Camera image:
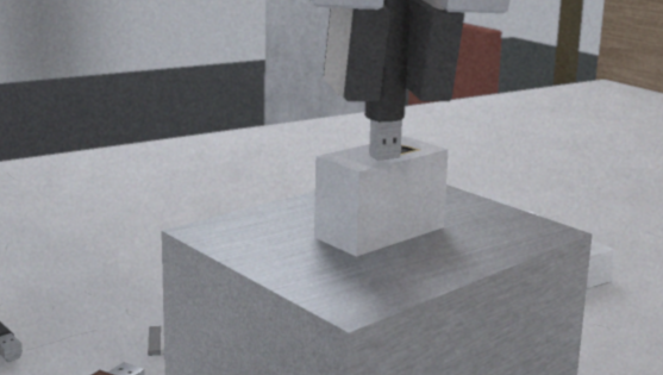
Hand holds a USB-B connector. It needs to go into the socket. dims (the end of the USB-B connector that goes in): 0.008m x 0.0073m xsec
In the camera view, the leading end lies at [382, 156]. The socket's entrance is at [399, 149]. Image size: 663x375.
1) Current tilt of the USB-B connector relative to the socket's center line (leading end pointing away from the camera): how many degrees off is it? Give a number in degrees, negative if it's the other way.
0
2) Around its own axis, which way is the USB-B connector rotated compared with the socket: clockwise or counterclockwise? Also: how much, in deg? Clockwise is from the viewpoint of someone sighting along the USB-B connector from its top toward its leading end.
16° clockwise
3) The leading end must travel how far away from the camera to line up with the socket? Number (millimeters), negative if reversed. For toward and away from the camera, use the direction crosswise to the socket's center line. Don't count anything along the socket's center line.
17.6
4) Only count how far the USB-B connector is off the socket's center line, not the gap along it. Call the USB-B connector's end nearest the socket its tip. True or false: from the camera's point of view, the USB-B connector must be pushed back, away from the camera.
True
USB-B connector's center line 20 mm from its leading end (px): [385, 91]
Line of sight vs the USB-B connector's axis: 73°
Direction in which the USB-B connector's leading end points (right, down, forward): [-0.03, 0.96, 0.26]
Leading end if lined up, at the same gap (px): [399, 141]
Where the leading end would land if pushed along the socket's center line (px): [382, 164]
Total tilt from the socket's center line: 0°
